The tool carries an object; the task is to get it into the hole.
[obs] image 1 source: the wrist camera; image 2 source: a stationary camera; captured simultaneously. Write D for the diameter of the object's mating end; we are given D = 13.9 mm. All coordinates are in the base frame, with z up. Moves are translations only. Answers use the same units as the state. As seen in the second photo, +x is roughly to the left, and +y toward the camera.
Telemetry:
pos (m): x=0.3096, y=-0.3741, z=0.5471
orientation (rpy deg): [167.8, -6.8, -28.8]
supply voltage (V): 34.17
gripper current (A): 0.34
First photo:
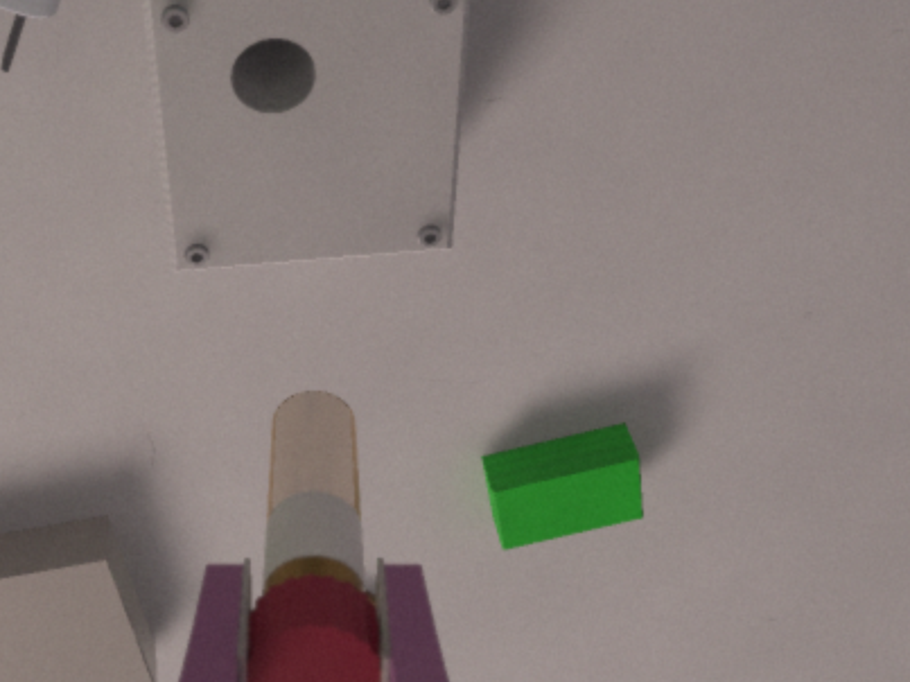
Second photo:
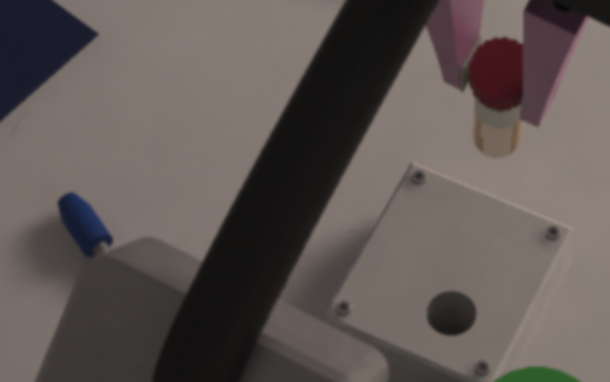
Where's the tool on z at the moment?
0.5471
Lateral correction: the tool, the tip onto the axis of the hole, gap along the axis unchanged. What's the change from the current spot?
x=0.0147, y=0.0280, z=0.0000
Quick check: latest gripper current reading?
0.34 A
